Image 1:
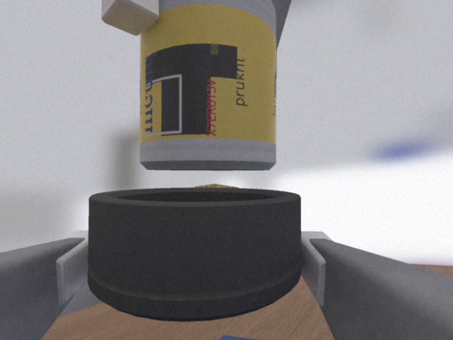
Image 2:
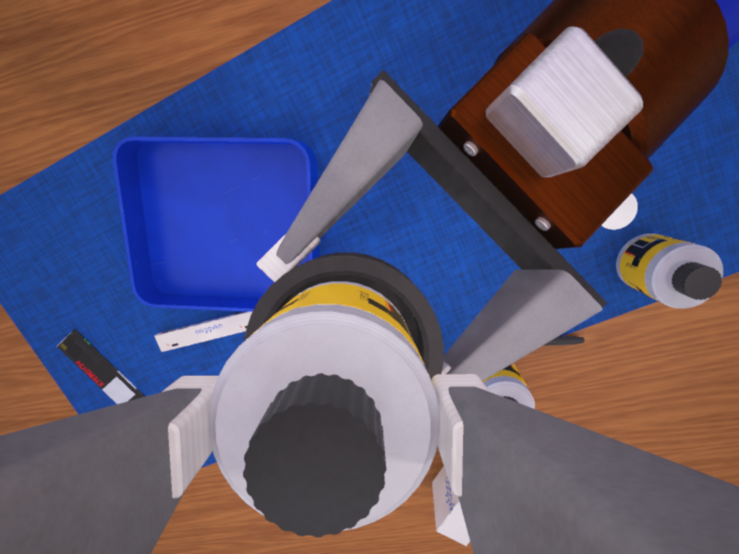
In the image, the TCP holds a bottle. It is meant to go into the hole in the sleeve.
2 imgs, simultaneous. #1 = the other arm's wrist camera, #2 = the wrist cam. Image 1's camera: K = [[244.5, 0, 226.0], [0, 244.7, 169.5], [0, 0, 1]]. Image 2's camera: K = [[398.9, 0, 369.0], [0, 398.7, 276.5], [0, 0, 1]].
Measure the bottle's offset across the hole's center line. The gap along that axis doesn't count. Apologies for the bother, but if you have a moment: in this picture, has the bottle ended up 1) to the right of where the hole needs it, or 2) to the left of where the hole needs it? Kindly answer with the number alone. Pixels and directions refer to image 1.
1

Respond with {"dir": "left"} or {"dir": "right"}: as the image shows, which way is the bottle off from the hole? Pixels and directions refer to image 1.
{"dir": "right"}

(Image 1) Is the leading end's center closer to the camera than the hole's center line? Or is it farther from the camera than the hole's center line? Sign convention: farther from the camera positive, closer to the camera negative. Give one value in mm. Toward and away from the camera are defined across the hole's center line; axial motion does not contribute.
-2.8

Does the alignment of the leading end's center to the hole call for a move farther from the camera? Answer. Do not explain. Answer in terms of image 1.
yes
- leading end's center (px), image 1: (209, 170)
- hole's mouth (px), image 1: (199, 192)
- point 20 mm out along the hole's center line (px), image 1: (200, 131)
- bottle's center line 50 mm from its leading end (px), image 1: (209, 13)
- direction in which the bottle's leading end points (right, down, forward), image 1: [0.00, 1.00, -0.01]
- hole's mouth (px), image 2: (343, 356)
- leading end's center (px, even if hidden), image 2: (340, 350)
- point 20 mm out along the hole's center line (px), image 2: (339, 379)
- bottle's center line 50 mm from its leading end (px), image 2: (322, 435)
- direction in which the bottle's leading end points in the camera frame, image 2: [-0.01, -0.11, 0.99]
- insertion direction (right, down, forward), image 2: [0.00, -0.11, 0.99]
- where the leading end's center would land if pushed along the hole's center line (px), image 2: (342, 343)
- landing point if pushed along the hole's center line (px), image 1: (209, 193)

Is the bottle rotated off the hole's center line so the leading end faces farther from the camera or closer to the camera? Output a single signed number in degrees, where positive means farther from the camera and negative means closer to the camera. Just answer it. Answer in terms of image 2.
0
